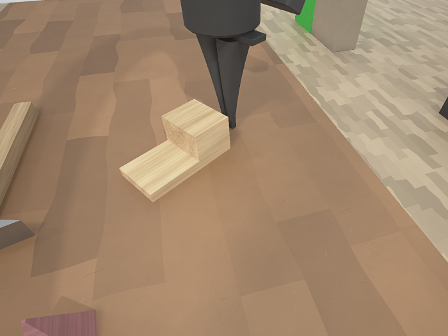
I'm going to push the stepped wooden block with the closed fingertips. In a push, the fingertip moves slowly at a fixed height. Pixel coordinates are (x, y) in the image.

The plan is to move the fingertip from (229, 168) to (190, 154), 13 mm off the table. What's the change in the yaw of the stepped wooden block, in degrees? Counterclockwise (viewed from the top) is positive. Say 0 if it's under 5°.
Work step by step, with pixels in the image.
In the image, it goes mostly left.
The center of mass is at (188, 141).
The push's line passes below the center of mass.
Pushing left, below the center of mass, turns it clockwise.
Answer: -11
